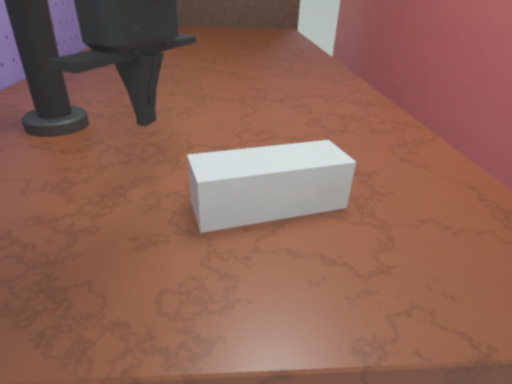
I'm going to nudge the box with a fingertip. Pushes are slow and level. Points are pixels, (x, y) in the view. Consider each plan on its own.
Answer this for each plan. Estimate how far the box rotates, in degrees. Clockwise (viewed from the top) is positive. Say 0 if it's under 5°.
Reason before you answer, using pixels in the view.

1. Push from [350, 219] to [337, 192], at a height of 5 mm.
Center of mass: [270, 182]
Looking along the push, its line passes 79 mm right of the center of mass.
Pushing on the right turns it counterclockwise.
Answer: -21

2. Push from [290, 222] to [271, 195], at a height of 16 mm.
Center of mass: [270, 182]
The line of the push goes through the center of mass.
That leaves almost no lever to turn it.
Answer: 0

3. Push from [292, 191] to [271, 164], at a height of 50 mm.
Center of mass: [270, 182]
Looking along the push, its line passes 1 mm left of the center of mass.
That leaves almost no lever to turn it.
Answer: 0

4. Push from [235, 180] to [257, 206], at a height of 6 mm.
Center of mass: [270, 182]
Looking along the push, its line passes 17 mm right of the center of mass.
Pushing on the right turns it counterclockwise.
Answer: -32

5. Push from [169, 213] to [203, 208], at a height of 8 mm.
Center of mass: [270, 182]
Looking along the push, its line passes 1 mm right of the center of mass.
That leaves almost no lever to turn it.
Answer: 0

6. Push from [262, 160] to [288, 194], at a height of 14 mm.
Center of mass: [270, 182]
Looking along the push, its line passes 19 mm left of the center of mass.
Pushing on the left turns it clockwise.
Answer: 31
